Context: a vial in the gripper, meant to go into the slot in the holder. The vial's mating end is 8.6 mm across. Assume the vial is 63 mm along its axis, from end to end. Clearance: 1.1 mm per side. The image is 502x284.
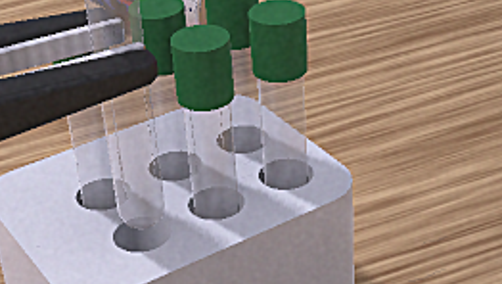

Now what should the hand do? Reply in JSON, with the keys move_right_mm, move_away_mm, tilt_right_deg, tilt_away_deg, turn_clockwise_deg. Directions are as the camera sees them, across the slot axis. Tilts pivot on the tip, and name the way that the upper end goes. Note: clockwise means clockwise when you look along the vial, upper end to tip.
{"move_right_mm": -0.6, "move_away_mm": -0.2, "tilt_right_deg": 0, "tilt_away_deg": 0, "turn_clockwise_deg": 0}
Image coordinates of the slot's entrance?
(142, 234)
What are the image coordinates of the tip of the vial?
(143, 223)
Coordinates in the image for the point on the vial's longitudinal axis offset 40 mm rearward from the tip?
(115, 29)
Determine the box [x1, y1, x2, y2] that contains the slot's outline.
[112, 216, 171, 252]
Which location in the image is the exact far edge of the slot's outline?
(139, 217)
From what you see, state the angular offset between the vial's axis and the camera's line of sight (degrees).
54°
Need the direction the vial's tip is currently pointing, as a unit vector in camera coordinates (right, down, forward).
[0.06, 0.83, 0.55]
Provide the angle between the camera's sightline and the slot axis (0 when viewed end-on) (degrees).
53°
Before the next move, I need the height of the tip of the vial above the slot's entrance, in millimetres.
2.1 mm
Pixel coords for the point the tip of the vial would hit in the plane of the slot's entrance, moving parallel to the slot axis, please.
(145, 233)
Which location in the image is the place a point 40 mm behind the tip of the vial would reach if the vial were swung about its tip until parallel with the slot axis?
(115, 29)
